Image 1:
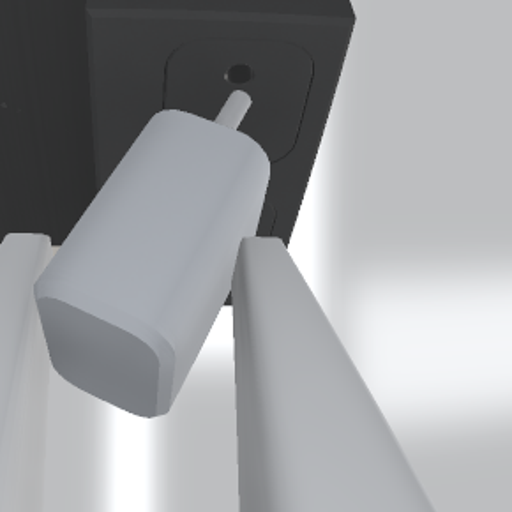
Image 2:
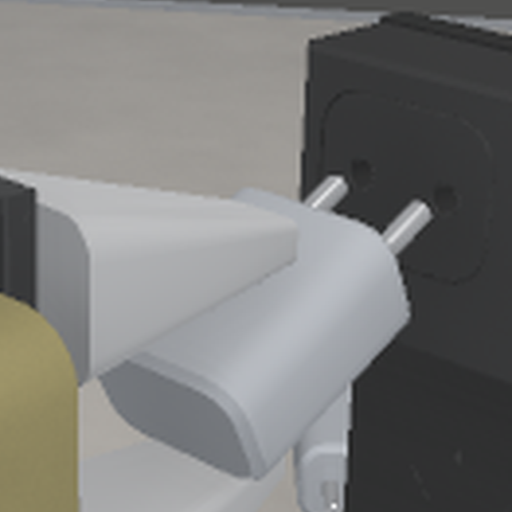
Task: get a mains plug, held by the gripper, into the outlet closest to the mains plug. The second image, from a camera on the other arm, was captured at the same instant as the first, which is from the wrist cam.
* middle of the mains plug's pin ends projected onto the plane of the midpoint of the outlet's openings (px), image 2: (402, 187)
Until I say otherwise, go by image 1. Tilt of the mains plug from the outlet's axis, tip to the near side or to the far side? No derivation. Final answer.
far side
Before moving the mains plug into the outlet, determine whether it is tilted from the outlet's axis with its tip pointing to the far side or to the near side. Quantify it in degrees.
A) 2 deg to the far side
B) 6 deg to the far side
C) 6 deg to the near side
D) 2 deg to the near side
B
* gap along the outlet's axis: 7 mm
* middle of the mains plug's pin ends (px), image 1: (236, 130)
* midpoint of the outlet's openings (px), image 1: (234, 108)
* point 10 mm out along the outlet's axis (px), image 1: (238, 142)
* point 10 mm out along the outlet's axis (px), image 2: (367, 199)
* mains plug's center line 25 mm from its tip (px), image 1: (187, 216)
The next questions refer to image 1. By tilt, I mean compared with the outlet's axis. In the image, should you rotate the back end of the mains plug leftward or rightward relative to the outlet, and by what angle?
Rightward, 25°
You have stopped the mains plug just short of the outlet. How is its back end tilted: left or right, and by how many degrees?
Left, 25°
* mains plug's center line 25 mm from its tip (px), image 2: (294, 284)
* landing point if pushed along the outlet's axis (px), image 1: (234, 108)
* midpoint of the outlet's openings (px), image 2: (401, 187)
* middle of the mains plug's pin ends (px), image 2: (380, 195)
